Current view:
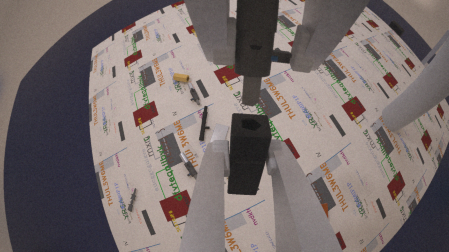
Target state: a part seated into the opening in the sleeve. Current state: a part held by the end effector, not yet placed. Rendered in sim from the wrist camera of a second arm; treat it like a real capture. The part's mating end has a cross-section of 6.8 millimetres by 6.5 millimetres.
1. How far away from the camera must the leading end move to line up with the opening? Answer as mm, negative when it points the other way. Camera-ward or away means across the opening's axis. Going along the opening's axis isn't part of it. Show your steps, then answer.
Leading end at [249, 102], opening at [250, 123]
Gap along the axis ≈ 7.2 mm
Pushed straight in, it lands at [247, 117]
Its miss has a component of 5.4 px further from the camera
Scale that way ≈ 1.44 px/mm
Offset = 5.4 / 1.44 = 3.8 mm
Answer: -3.8

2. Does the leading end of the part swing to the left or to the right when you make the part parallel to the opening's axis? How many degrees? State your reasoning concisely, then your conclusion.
Leading end at [249, 102]
30 mm back along its center line: [256, 21]
If it were straight, that would be at [256, 21]
The difference has a component of 0.0 px to the right
At about 3.16 px/mm, that's 0.0 / 3.16 = 0.0 mm
Its rear end leans asin(0.0 / 30) = 0° that way
Answer: 0°

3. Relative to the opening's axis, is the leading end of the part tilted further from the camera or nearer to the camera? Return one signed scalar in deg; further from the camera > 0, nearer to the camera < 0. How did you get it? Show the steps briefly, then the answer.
If it were straight, the part would be seen about 61° from end-on
It's seen about 61° from end-on
Its rear end leans 61 - 61 = 0°
Answer: 0
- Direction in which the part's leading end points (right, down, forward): [-0.02, 0.80, 0.60]
